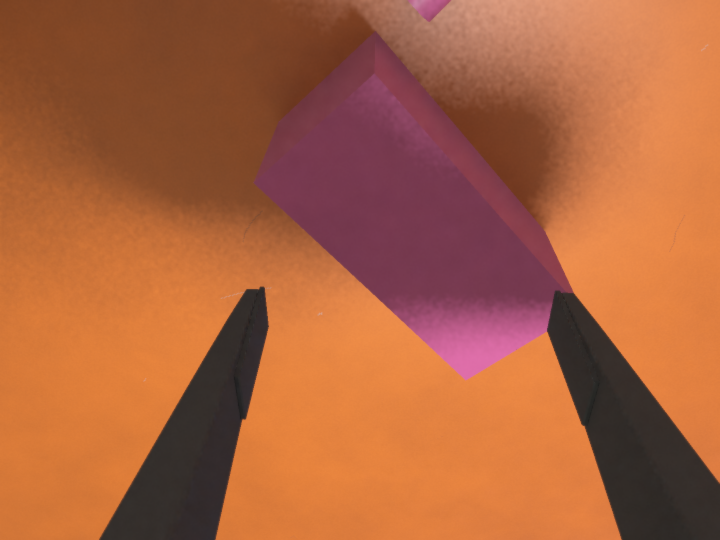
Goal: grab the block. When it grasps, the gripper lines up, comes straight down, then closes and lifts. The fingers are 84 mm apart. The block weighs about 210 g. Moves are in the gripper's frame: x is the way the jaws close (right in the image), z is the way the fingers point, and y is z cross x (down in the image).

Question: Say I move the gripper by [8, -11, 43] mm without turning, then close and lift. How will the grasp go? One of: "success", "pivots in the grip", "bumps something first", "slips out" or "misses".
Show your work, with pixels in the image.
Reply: Open fingertips: [305, 208] and [548, 211]
Their height above the table: 21 mm
Way in: clear.
The fingers overlap it by 31 mm from their tips.
Width at the pads: 75 mm
Once gripped, the pads press on it about 15° from head-on.
Weight: about 210 g
Center of mass: [422, 210], 2 mm horizontally from the middle of where it's gripped
The pads can hold that.
Answer: success

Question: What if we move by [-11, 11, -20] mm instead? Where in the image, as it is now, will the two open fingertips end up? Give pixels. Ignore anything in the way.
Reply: [221, 379] and [522, 383]

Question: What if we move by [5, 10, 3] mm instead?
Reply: [287, 327] and [559, 331]
